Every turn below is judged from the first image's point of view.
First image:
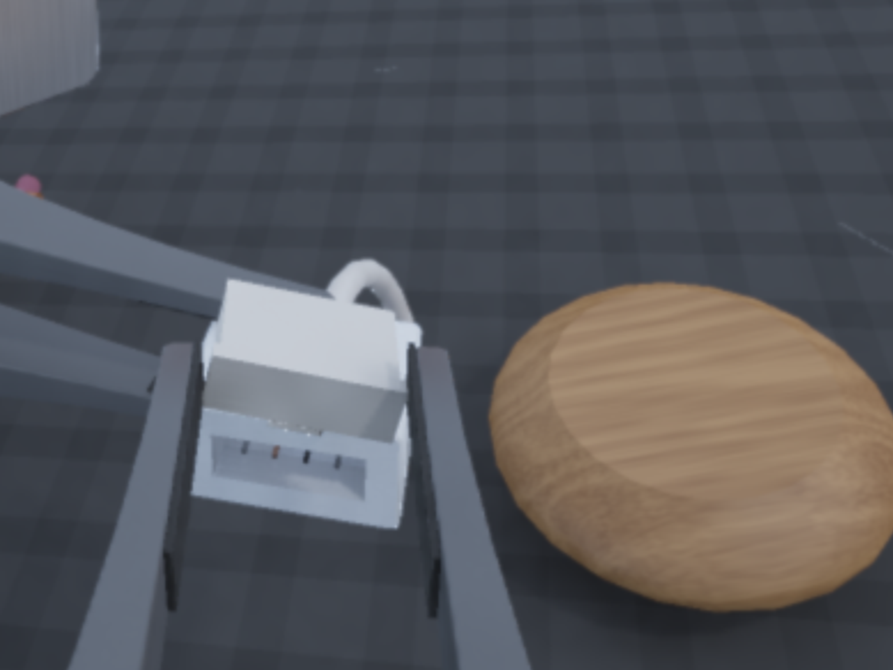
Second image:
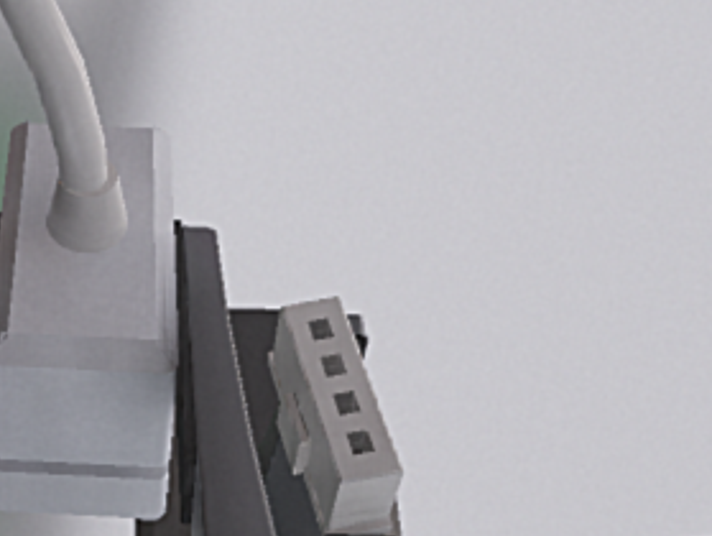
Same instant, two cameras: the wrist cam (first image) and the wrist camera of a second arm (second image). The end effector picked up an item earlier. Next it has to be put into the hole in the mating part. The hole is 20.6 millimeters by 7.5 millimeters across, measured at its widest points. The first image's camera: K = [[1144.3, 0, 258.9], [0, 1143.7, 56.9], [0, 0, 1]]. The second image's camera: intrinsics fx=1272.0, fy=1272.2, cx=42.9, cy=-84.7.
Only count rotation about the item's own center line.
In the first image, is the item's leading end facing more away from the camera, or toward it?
away
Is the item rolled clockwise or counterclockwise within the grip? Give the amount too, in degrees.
13° clockwise
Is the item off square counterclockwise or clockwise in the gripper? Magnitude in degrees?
13° clockwise
